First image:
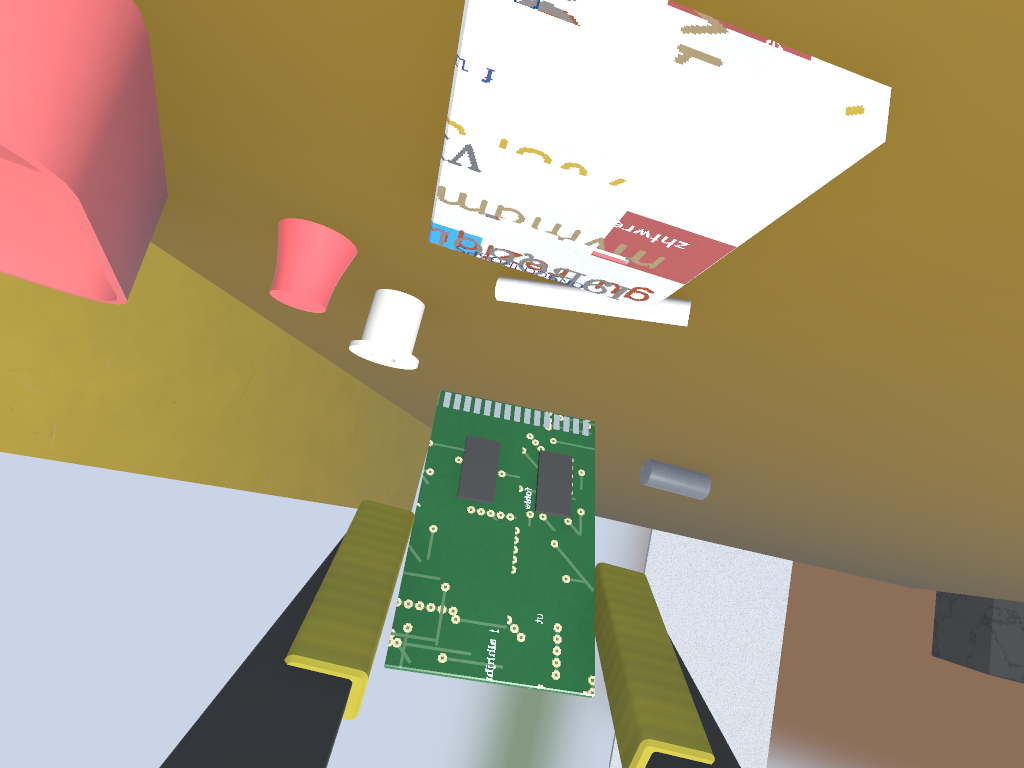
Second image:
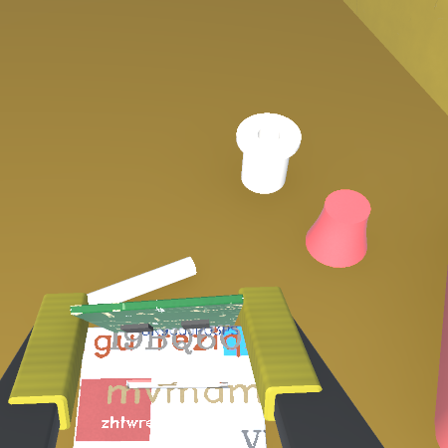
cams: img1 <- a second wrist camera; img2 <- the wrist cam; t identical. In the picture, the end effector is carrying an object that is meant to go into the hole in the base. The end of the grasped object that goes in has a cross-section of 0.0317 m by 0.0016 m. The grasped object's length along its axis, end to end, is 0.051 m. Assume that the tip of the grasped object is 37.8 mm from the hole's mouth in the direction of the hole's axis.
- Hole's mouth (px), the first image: [557, 239]
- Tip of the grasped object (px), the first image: [518, 407]
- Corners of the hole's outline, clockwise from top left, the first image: [485, 214], [628, 259], [624, 263], [484, 218]
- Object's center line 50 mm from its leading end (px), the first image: [491, 676]
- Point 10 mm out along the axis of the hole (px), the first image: [547, 282]
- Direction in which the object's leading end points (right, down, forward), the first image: [0.08, -0.79, 0.61]
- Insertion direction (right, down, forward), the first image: [0.23, -0.95, 0.21]
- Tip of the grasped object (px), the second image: [174, 326]
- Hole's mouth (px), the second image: [177, 384]
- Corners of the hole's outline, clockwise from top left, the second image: [128, 381], [227, 380], [228, 386], [127, 387]
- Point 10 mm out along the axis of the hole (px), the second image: [177, 370]
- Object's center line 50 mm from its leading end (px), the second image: [156, 304]
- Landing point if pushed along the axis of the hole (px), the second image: [178, 386]
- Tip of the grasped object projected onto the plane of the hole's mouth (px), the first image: [558, 237]
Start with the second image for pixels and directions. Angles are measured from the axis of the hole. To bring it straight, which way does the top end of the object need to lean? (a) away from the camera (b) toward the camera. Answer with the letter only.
a
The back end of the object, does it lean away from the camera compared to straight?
No
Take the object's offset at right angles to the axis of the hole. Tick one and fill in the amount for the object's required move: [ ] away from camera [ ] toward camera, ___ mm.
Away from camera, 1.0 mm
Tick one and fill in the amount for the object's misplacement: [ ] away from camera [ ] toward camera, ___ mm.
Toward camera, 1.0 mm
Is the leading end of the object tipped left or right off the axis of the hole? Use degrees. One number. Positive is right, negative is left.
3.4
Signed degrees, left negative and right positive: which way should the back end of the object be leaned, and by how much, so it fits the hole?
+3.4°
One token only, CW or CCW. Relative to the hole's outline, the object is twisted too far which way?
CCW
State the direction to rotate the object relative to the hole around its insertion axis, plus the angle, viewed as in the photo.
clockwise, 2.8°
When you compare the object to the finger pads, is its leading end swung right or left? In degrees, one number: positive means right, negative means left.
4.5
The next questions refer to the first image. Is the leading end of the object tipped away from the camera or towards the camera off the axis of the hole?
Away
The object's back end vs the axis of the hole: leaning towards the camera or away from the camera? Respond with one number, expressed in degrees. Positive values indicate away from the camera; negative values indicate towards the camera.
-25.7
